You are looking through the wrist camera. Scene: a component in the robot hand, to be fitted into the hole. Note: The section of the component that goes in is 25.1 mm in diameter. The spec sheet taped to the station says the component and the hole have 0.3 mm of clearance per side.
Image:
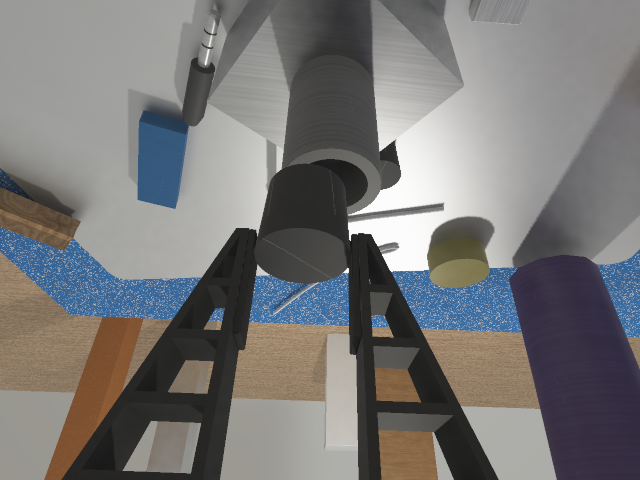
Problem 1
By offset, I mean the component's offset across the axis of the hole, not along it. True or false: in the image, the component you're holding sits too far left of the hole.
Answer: True
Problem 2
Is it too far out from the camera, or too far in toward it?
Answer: Too far in toward the camera, 10.1 mm.
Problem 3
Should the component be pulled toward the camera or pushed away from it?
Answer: pushed
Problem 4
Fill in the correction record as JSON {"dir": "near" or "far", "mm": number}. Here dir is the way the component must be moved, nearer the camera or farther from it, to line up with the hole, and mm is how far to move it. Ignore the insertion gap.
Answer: {"dir": "far", "mm": 10.1}
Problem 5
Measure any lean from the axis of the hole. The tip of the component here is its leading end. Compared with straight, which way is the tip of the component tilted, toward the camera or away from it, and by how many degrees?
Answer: Away from the camera, 2°
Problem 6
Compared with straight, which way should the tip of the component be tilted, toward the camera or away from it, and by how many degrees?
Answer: Toward the camera, 2°
